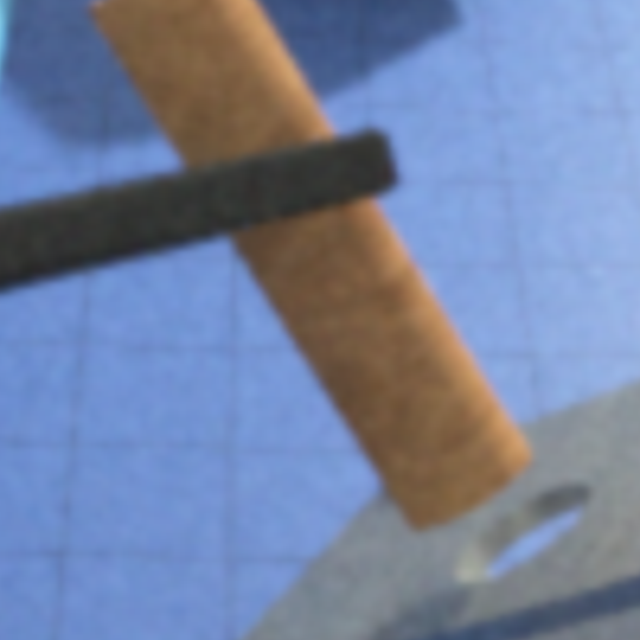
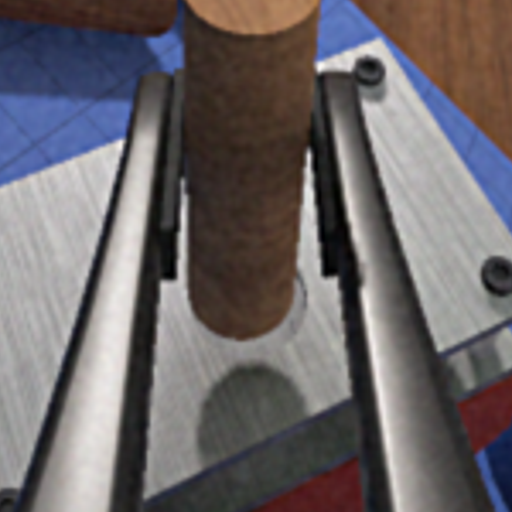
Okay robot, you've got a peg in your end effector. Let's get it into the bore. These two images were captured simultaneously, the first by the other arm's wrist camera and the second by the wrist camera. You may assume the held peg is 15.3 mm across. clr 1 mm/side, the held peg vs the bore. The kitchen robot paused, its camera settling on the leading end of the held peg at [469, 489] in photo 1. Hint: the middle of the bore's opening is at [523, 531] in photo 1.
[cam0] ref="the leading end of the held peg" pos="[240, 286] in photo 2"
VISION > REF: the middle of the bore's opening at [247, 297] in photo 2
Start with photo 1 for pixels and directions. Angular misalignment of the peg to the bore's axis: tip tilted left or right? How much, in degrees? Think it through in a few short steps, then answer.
Tip at [469, 489]
50 mm back along its center line: [222, 90]
If it were straight, that would be at [204, 101]
The difference has a component of 21.7 px right
At about 9.66 px/mm, that's 21.7 / 9.66 = 2.2 mm
Its back end leans asin(2.2 / 50) = 3° that way, so its tip points left
So: left, 3°
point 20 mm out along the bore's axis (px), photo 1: [419, 382]
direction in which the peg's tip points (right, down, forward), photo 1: [0.51, 0.85, 0.10]
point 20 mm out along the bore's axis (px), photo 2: [248, 228]
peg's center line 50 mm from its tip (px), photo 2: [249, 62]
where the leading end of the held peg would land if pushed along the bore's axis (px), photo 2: [240, 310]
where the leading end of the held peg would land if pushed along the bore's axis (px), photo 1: [506, 541]
